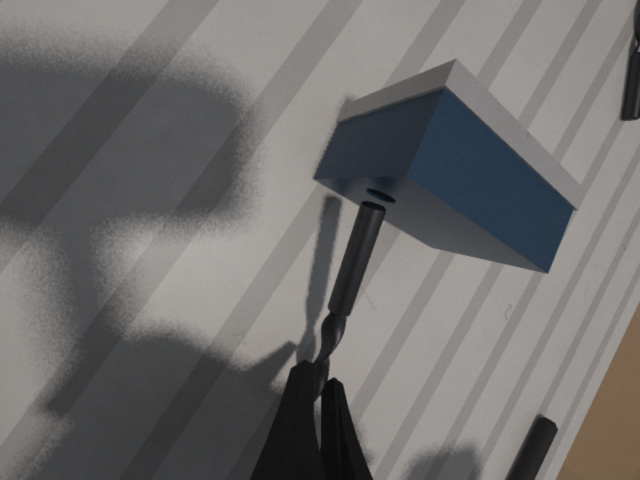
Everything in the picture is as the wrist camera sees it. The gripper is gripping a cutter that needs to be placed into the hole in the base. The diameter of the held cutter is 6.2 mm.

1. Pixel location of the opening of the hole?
[380, 196]
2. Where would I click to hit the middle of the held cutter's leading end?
[374, 204]
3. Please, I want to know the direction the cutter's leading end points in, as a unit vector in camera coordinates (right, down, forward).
[0.27, -0.92, -0.27]
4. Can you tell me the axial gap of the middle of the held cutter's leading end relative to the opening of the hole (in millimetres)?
2
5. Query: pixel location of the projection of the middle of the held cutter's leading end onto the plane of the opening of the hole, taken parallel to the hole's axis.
[378, 194]
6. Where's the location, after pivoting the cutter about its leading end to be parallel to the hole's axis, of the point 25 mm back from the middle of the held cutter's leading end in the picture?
[330, 303]
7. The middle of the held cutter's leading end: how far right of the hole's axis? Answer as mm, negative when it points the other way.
0
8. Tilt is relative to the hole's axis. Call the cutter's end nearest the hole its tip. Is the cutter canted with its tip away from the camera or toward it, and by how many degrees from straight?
Tip toward the camera, 20°
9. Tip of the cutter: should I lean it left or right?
Right.
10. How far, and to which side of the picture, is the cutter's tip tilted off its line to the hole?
5° to the left
